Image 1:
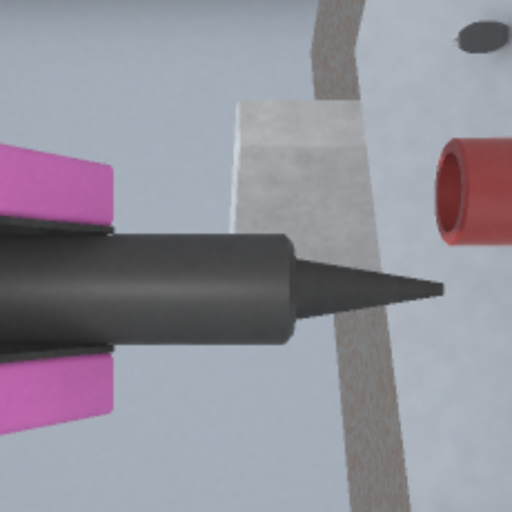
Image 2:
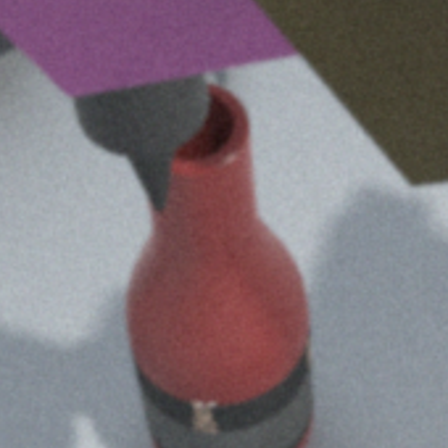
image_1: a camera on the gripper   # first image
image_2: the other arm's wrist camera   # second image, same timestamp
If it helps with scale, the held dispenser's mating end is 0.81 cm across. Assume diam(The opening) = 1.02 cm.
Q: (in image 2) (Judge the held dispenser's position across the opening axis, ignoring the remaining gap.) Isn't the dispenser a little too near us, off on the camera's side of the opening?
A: Yes
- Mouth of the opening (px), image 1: (448, 192)
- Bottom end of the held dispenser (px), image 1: (442, 289)
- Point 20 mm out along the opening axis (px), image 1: (292, 192)
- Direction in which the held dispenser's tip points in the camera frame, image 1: [1.00, 0.00, -0.02]
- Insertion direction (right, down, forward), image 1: [1.00, 0.00, -0.03]
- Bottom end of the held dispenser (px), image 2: (159, 205)
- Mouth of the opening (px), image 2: (192, 125)
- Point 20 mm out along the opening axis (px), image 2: (178, 20)
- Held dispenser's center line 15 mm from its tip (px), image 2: (146, 131)
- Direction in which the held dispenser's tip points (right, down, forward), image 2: [0.02, 0.55, 0.84]
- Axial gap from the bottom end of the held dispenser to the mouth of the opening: 0.9 mm
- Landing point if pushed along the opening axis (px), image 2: (160, 210)
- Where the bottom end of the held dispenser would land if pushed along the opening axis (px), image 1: (450, 289)
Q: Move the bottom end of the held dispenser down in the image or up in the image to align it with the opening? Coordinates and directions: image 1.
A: Up
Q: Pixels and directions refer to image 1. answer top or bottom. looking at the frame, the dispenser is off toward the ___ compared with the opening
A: bottom
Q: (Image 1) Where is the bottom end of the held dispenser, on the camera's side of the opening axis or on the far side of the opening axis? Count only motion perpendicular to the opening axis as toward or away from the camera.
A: Camera's side
